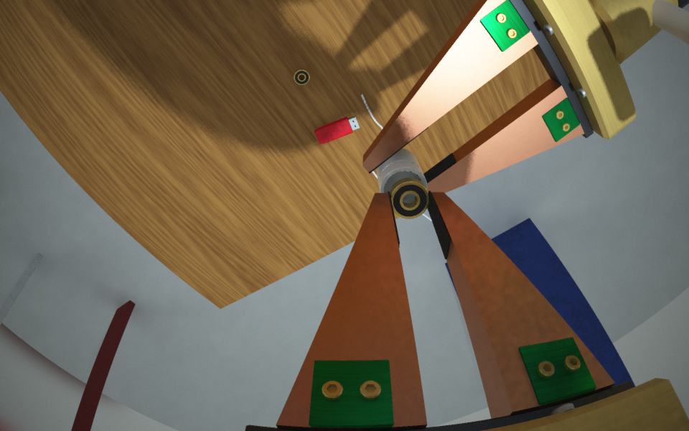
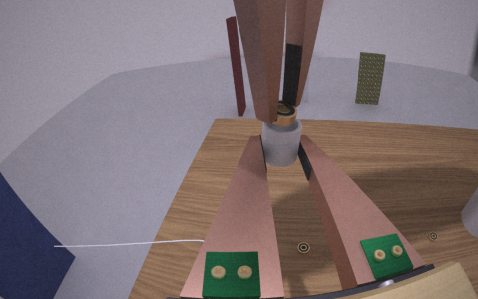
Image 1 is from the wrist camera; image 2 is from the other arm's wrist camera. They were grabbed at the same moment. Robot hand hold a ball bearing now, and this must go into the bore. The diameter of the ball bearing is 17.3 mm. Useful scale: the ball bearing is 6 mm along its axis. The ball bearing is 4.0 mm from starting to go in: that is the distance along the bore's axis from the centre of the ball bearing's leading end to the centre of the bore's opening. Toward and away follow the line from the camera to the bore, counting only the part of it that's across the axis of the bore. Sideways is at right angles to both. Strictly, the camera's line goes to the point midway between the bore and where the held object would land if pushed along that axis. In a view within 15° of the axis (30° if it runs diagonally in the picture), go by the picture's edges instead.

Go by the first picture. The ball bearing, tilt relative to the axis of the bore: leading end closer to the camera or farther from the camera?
Farther
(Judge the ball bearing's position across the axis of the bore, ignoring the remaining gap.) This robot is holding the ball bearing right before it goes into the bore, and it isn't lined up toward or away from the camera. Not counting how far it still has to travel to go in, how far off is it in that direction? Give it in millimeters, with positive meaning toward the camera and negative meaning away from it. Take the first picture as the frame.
-1.8 mm
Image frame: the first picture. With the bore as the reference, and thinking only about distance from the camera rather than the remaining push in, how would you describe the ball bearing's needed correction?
Closer to the camera
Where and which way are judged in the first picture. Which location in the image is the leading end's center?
[408, 196]
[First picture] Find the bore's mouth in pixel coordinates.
[403, 189]
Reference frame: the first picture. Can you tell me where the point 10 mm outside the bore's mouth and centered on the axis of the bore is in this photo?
[407, 200]
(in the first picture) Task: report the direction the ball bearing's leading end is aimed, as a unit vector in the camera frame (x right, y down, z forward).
[0.03, -0.38, 0.92]
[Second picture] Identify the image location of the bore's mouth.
[282, 122]
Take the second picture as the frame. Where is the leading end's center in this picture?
[279, 116]
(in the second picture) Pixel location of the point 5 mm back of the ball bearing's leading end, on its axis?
[281, 108]
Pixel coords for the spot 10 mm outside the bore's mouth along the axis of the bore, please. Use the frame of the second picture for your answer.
[283, 106]
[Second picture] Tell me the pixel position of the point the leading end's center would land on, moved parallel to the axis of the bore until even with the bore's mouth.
[279, 122]
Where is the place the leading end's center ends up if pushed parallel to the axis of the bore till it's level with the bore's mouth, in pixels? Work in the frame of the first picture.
[406, 191]
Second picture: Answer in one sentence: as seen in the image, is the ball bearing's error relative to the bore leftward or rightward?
Its error is leftward.
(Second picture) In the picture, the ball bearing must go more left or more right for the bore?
More right
